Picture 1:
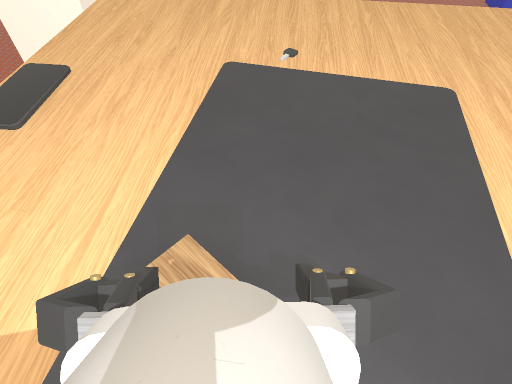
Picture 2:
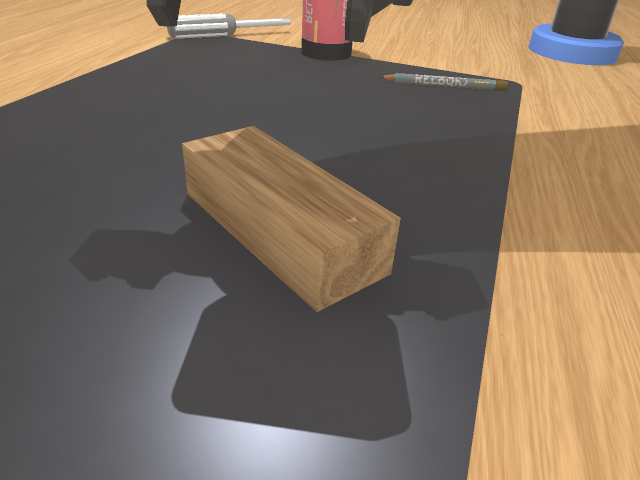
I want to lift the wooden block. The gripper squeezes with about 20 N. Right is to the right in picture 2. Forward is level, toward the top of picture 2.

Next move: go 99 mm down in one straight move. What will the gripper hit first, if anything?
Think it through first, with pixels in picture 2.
Path of the gripper's tip: (257, 24) to (260, 227)
Height above the table: 89 mm to -9 mm
After 57 mm, a finger hits the wooden block at (188, 148).
Answer: The wooden block
